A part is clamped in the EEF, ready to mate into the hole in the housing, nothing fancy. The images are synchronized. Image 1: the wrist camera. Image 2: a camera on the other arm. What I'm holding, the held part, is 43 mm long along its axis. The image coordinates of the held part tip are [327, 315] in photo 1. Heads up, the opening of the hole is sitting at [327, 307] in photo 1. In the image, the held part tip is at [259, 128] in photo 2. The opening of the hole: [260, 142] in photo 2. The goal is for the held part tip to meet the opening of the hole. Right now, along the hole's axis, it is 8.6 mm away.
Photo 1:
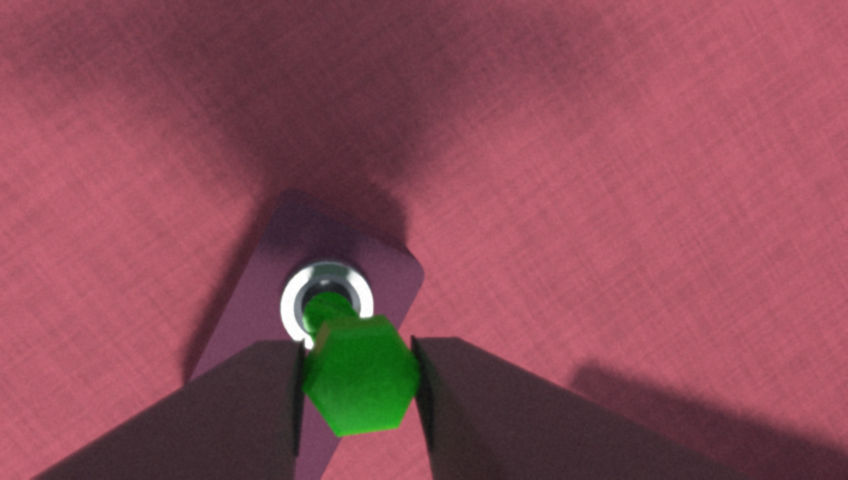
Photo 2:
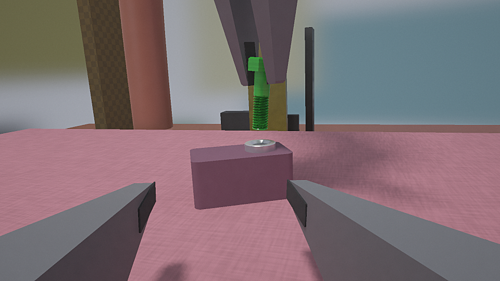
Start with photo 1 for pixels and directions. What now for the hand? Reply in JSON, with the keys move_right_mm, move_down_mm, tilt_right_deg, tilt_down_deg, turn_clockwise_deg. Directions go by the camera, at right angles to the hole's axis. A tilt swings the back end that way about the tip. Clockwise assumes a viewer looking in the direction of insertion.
{"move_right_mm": 0.3, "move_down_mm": 0.7, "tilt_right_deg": -5, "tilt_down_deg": 2, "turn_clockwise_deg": 0}
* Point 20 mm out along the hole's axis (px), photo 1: [331, 335]
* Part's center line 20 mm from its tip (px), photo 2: [261, 96]
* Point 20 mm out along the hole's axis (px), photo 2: [258, 110]
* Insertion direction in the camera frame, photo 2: [0.04, 0.98, 0.21]
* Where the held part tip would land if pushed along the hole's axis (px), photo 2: [260, 142]
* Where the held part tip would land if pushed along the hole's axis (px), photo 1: [326, 304]
